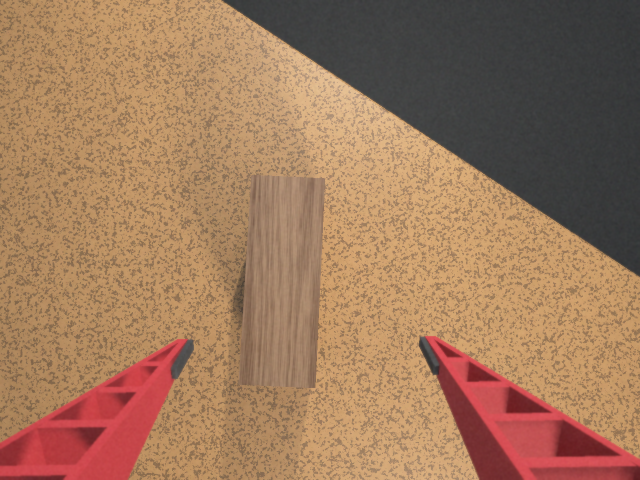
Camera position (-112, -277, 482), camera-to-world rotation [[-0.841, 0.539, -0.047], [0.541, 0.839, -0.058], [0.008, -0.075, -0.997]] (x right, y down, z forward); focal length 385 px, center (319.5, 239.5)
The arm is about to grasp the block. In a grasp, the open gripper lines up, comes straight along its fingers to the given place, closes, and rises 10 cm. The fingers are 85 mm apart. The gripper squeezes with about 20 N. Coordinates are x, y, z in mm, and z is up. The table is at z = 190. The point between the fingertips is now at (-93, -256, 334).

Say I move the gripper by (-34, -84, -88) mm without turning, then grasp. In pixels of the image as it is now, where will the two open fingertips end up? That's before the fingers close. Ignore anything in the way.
(215, 170) and (351, 169)

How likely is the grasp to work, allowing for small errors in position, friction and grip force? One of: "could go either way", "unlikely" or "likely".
unlikely
